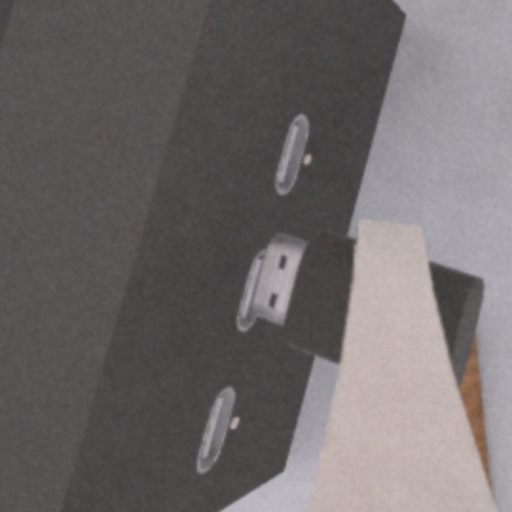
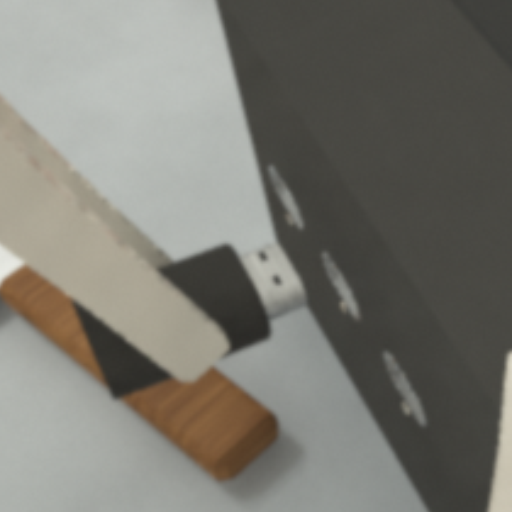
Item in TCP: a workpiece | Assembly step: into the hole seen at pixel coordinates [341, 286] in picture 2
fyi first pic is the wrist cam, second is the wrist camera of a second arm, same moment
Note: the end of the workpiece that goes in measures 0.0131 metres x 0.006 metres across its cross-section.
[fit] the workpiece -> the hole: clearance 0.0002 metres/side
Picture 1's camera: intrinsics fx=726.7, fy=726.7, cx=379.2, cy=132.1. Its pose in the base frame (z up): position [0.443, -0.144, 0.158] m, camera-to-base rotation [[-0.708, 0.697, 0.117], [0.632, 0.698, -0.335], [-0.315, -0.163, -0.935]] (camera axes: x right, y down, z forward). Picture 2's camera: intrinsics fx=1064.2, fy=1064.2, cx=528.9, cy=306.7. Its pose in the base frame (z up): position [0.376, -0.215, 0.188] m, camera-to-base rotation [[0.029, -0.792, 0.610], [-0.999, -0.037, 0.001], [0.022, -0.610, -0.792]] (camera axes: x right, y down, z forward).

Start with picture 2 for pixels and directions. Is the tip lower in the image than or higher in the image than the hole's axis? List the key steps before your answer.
Tip at (292, 273), hole at (341, 286)
Gap along the axis ≈ 9.2 mm
Pushed straight in, it lands at (345, 251)
Its miss has a component of 30.4 px toward the top of the picture
Scale that way ≈ 5.94 px/mm
Offset = 30.4 / 5.94 = 5.1 mm
Answer: Higher
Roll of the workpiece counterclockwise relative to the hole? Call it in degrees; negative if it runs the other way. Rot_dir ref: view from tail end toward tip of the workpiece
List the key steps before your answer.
Across its tip, its midline runs from (276, 247) to (308, 300)
Matched to the hole, that would run from (276, 246) to (308, 300)
So it's rolled about 2° counterclockwise
Answer: +2
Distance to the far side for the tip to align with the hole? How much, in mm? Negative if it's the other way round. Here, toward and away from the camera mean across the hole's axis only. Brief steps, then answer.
Picture 2: tip at (292, 273), hole at (341, 286)
Picture 1: tip at (268, 273), hole at (254, 290)
Let g be the gap along the axis, d the offset away from picture 2's camera, and s the offset downward in picture 2
s ≈ -5.1 mm
In picture 2 it looks 6.2 mm out along the axis: 0.98 g + 0.18 d = 6.2
In picture 1 it looks -2.9 mm across the axis (down is positive): 0.48 d - 0.88 s = -2.9
Solving: g = 9.2 mm, d = -15.4 mm
Answer: +15.4
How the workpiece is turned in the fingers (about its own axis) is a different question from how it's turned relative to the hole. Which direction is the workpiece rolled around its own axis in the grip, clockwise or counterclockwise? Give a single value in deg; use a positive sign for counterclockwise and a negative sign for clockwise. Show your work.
Across its tip, its midline runs from (276, 247) to (308, 300)
Square in the fingers, that would run from (279, 258) to (305, 288)
So it's rolled about 20° clockwise
Answer: -20
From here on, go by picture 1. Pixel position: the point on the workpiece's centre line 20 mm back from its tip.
(386, 313)
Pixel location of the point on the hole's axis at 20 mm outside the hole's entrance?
(357, 324)
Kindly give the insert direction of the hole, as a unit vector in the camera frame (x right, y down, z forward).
[-0.91, -0.21, 0.35]
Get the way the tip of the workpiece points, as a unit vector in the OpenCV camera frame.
[-0.90, -0.21, 0.38]
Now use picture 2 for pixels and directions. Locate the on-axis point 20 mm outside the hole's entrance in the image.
(233, 331)
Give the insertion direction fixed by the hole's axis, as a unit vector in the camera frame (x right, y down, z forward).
[0.86, -0.39, 0.33]
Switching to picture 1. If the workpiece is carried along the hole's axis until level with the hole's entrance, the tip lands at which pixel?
(218, 257)
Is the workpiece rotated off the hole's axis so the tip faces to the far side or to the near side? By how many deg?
Far side, 2°
